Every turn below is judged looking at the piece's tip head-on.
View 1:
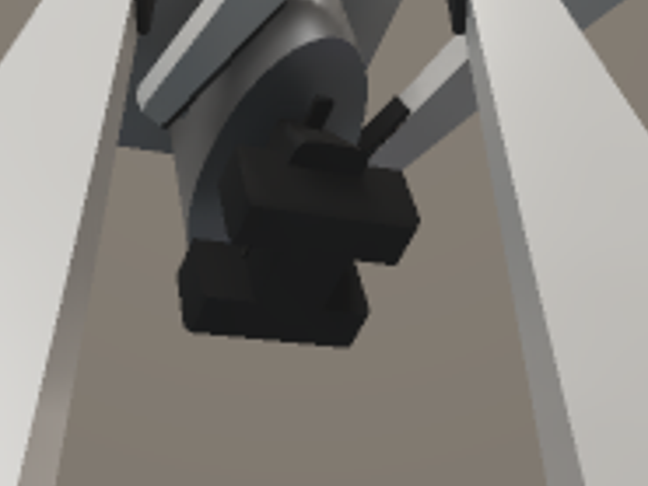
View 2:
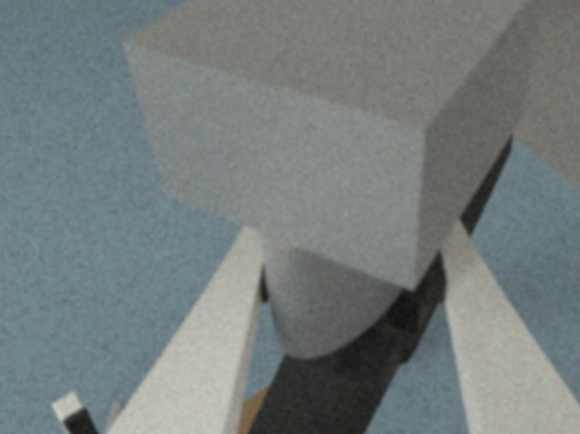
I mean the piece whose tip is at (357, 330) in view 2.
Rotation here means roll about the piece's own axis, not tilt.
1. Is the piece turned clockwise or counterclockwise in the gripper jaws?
Counterclockwise

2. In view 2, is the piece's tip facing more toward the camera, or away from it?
Away

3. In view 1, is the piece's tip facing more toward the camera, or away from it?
Toward

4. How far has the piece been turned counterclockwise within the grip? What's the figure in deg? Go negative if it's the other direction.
28
